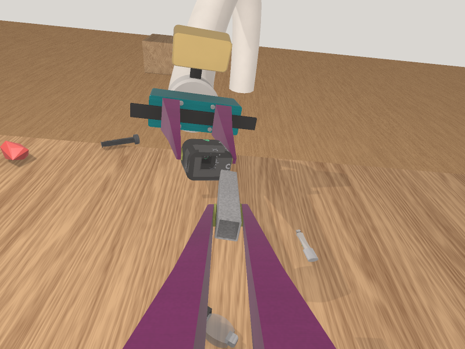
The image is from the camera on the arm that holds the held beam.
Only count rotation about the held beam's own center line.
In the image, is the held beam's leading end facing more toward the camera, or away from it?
away
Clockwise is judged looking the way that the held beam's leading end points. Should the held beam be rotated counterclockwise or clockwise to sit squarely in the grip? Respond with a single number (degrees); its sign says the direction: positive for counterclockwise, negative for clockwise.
10
